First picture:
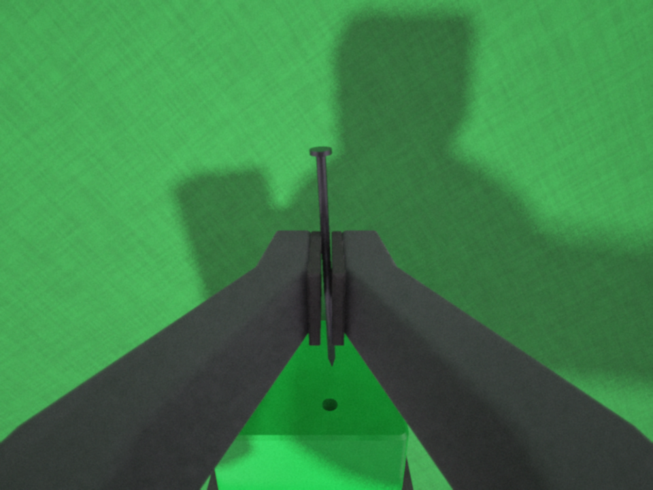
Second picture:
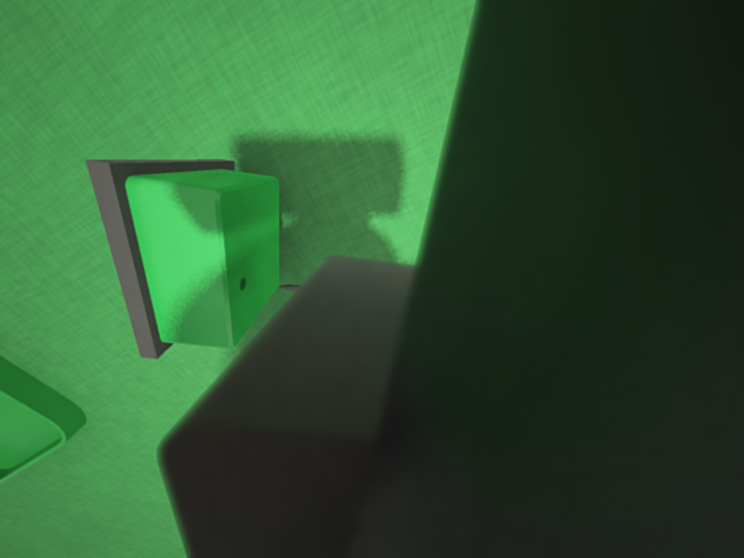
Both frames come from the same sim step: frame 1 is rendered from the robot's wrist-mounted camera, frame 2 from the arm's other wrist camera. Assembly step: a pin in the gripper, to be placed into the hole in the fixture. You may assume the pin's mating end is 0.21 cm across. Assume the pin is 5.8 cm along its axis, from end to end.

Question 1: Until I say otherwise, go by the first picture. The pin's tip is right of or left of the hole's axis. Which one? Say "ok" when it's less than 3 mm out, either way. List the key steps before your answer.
Tip at [332, 366], hole at [329, 404]
Gap along the axis ≈ 11.2 mm
Pushed straight in, it lands at [331, 397]
Its miss has a component of 2.0 px right
Scale that way ≈ 3.6 px/mm
Offset = 2.0 / 3.6 = 0.6 mm
Answer: ok

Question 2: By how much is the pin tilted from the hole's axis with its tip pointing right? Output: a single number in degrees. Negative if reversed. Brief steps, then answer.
Tip at [332, 366]
50 mm back along its center line: [322, 188]
If it were straight, that would be at [333, 185]
The difference has a component of 10.7 px left
At about 4.69 px/mm, that's 10.7 / 4.69 = 2.3 mm
Its tail end leans asin(2.3 / 50) = 3° that way, so its tip points right
Answer: 3

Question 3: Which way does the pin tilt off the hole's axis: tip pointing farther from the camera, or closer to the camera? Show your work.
If it were straight, the pin would be seen about 48° from end-on
It's seen about 46° from end-on
Its tail end leans 48 - 46 = 2° closer to the camera, so its tip points farther from the camera
Answer: Farther

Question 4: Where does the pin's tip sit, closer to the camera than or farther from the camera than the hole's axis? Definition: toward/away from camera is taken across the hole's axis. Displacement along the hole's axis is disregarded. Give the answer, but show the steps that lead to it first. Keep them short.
The first picture: tip at [332, 366], hole at [329, 404]
The second picture: tip at [279, 286], hole at [243, 284]
Let g be the gap along the axis, d the offset away from the first picture's camera, and s the offset to the right in the first picture
s ≈ 0.6 mm
In the first picture it looks 9.6 mm out along the axis: 0.68 g + 0.73 d = 9.6
In the second picture it looks 11.4 mm out along the axis: 0.93 g + 0.33 d + 0.17 s = 11.4
Solving: g = 11.2 mm, d = 2.7 mm
Answer: Farther
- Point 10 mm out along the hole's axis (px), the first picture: [329, 376]
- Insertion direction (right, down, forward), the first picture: [0.00, 0.91, 0.42]
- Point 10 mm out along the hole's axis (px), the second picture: [273, 287]
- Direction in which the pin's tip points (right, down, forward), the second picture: [-0.99, -0.10, 0.00]
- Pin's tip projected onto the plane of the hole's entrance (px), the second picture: [246, 282]

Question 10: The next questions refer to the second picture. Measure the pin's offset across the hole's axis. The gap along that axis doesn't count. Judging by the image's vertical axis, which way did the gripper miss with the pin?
Up

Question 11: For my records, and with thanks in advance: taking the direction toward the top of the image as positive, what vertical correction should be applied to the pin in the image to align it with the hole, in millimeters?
-0.7 mm
